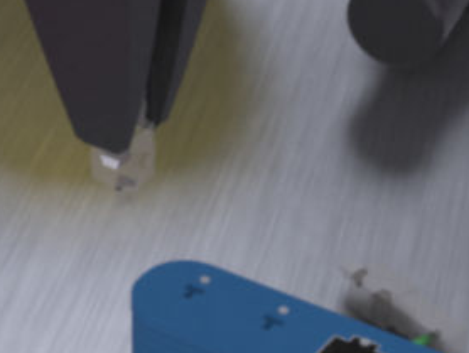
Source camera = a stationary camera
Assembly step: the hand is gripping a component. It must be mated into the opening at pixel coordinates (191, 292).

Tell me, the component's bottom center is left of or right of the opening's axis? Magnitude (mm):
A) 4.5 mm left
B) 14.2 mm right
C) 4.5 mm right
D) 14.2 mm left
D
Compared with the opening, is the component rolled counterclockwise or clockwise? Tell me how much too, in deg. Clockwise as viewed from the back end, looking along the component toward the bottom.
Can't tell exactly from this view: probably between 8° clockwise and 27° counterclockwise. A closer look or another angle would help.
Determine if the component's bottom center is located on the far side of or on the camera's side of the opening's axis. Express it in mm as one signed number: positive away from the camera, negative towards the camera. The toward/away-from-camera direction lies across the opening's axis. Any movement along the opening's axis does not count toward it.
11.4
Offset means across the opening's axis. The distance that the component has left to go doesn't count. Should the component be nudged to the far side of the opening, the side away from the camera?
No
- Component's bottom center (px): [123, 204]
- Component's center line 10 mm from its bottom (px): [122, 164]
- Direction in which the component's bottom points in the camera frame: [-0.02, 0.85, 0.53]
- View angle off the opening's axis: 55°
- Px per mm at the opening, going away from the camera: 2.7
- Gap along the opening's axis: 14.9 mm
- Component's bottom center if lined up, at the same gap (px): [191, 233]
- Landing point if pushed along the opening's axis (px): [124, 262]
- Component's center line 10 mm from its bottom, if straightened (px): [122, 164]
